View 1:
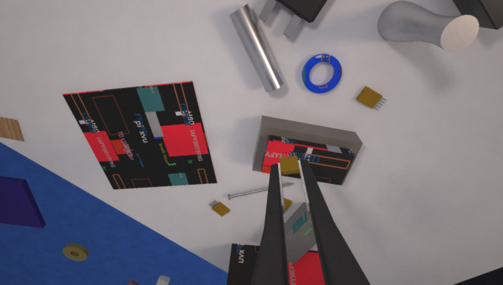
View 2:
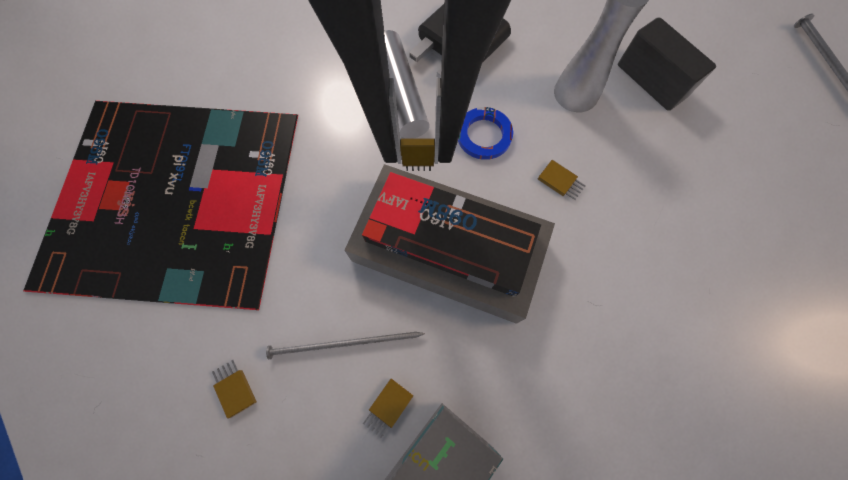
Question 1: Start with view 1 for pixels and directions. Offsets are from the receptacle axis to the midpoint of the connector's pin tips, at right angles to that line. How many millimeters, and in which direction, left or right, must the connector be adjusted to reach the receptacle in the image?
1.0 mm, right

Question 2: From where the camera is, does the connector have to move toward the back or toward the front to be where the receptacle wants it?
back

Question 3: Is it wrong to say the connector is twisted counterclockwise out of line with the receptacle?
No

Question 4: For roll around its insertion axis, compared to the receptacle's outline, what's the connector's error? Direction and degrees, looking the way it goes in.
Counterclockwise 21°
